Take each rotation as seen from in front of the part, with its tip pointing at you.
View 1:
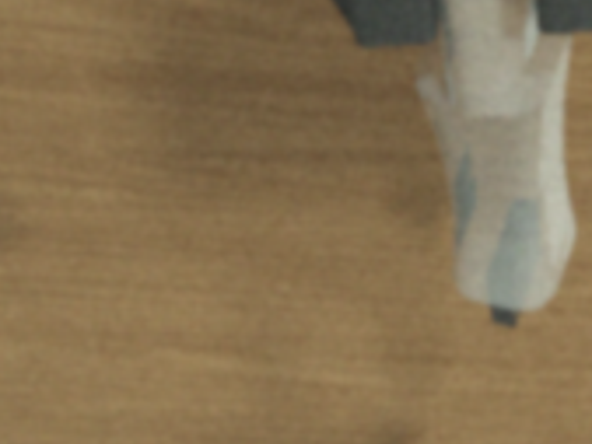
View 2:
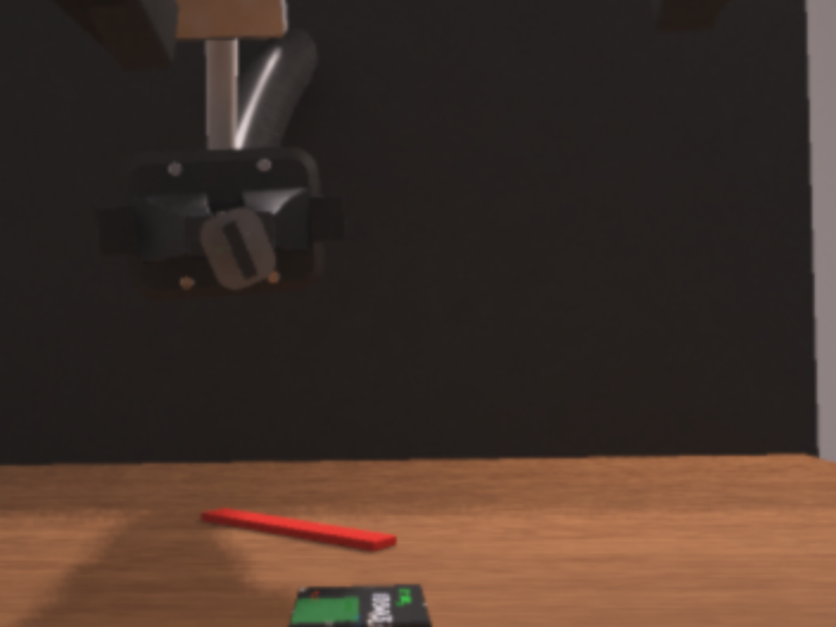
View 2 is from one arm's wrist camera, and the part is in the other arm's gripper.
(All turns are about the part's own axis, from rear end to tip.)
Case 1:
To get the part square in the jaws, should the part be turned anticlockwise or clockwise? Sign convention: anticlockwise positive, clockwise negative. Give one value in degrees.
-18
